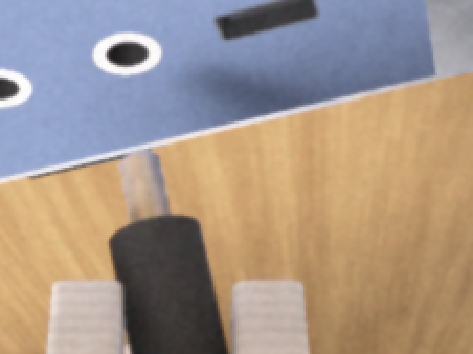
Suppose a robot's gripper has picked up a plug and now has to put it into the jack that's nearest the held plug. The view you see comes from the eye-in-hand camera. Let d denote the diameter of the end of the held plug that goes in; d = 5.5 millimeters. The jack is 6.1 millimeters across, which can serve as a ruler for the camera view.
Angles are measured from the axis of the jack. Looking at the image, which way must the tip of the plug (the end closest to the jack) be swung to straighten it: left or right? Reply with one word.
right
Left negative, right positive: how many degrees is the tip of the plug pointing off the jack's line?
-7.3°
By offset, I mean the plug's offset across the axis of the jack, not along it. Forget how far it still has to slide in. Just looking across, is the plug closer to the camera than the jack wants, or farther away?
closer
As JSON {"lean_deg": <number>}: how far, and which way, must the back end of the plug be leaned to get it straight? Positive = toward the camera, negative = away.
{"lean_deg": 3.8}
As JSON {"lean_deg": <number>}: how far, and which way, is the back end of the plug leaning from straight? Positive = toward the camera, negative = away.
{"lean_deg": -3.8}
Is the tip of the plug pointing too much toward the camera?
Yes
